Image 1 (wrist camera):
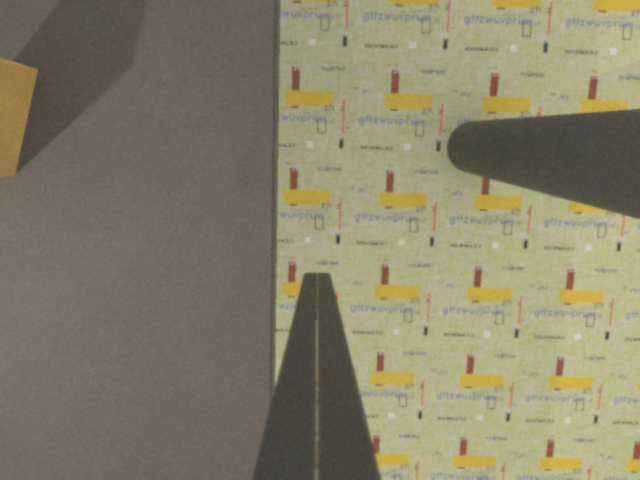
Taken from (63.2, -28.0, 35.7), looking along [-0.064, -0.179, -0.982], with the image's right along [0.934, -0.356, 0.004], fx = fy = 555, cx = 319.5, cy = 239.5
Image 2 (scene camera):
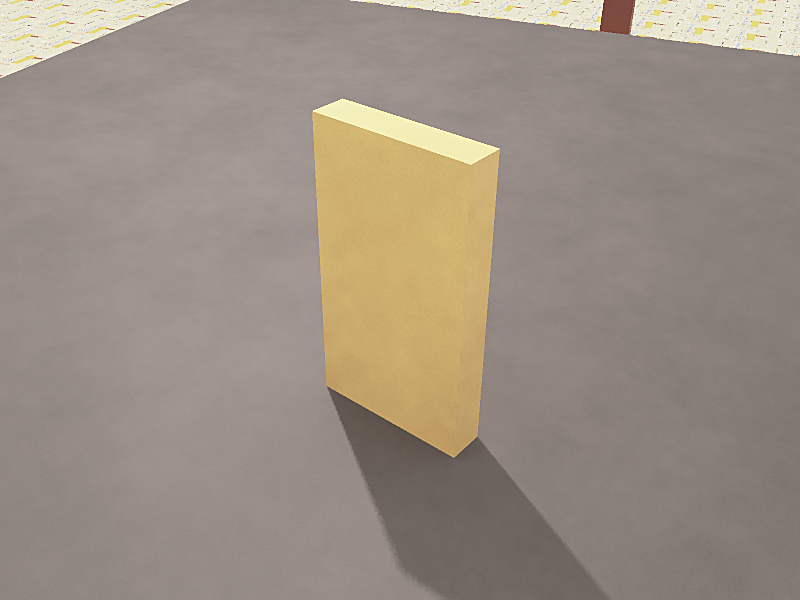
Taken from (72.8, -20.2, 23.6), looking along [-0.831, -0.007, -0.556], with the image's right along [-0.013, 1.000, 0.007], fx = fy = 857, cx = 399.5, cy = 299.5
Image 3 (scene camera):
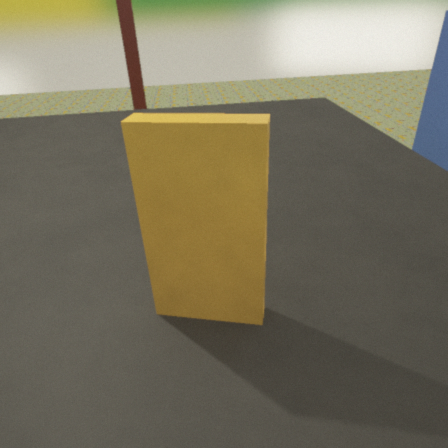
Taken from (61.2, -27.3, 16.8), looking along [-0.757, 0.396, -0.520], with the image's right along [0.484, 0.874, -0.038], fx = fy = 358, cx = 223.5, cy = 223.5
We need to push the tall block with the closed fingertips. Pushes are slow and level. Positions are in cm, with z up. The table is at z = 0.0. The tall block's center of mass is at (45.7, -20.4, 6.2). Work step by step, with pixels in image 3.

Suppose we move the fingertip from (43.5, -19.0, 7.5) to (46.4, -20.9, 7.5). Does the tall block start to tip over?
Center of mass: (204, 229)
Path: (208, 187) to (200, 216)
The push is 7.5 cm up, and the edge of the base is 0.8 cm past the center of mass.
Tipping takes table friction over about 0.1, and most tables have more.
Answer: Yes.
